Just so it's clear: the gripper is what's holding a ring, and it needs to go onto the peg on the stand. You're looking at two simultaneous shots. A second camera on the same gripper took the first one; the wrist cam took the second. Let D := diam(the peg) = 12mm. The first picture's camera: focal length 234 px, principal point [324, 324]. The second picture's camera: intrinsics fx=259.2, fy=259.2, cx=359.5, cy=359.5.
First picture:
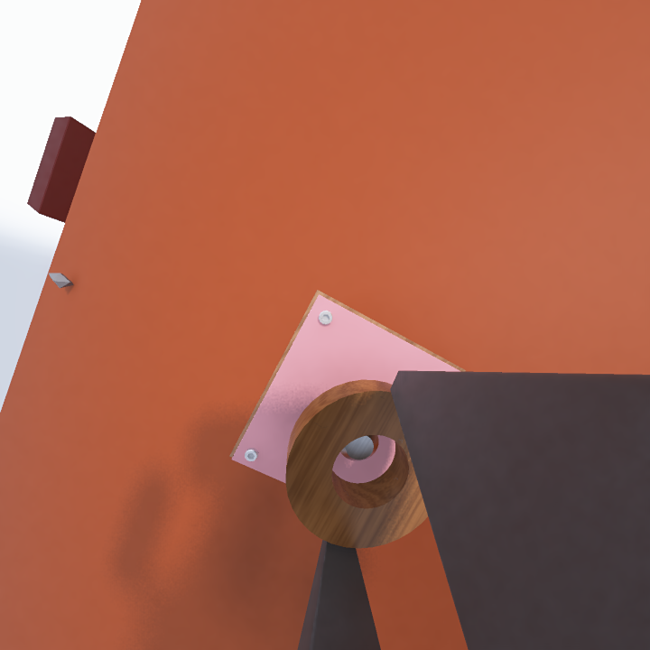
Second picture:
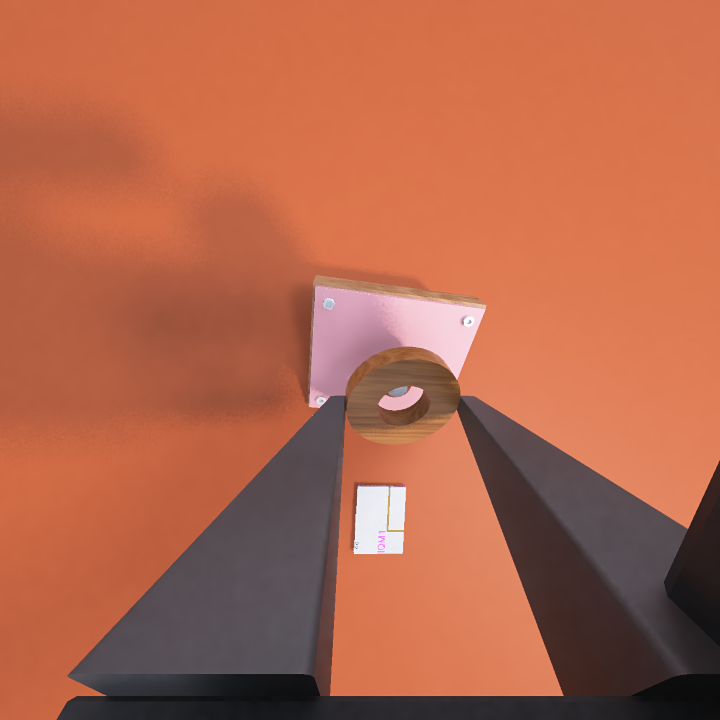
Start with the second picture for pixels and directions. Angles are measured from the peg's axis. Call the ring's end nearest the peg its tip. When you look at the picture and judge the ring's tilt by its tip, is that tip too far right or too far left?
The tip is too far left.

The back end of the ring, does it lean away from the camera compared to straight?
Yes
